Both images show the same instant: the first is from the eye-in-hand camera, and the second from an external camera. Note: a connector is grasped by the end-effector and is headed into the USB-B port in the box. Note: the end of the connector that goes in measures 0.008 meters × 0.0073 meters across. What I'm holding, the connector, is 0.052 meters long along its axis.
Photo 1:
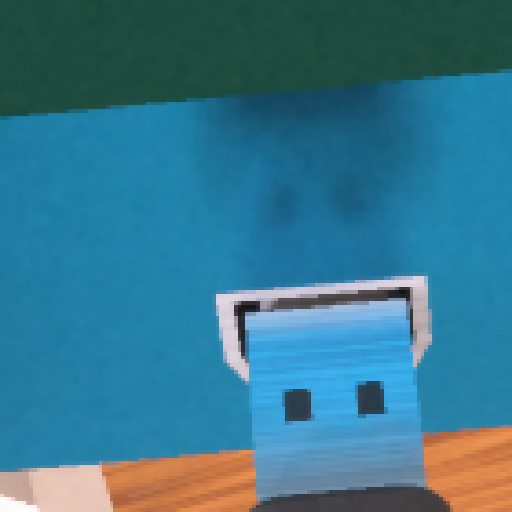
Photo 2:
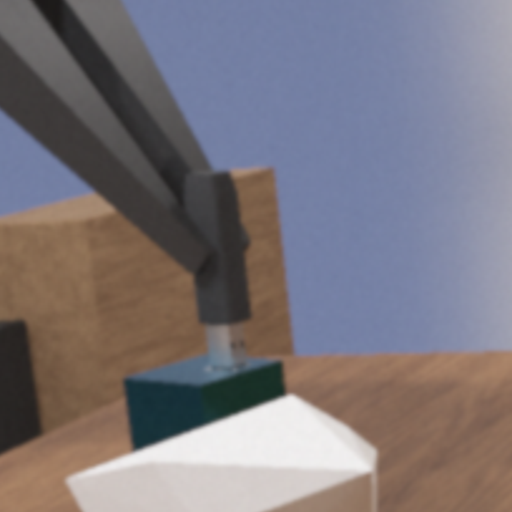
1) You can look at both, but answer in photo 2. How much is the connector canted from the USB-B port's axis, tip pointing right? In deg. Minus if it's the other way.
0

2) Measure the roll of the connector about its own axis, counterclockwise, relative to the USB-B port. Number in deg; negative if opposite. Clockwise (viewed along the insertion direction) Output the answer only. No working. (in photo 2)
0

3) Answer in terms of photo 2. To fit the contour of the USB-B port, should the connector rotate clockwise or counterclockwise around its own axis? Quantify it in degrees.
0 degrees

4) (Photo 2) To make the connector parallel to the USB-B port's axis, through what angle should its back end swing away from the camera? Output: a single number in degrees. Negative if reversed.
0
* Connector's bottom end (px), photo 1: [329, 343]
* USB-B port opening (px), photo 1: [326, 339]
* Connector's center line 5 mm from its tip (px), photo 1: [337, 429]
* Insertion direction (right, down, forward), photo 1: [-0.06, -0.69, 0.72]
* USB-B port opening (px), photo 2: [229, 366]
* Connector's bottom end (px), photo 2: [230, 365]
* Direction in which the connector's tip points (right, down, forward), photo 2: [0.09, 0.97, 0.22]
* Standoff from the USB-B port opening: 0.2 mm
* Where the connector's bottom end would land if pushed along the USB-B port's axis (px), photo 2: [230, 366]
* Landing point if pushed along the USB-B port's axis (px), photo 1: [329, 340]

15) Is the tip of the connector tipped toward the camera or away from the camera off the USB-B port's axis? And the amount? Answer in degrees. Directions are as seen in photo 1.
0 degrees

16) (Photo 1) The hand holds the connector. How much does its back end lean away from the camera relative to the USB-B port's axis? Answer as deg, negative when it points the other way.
0
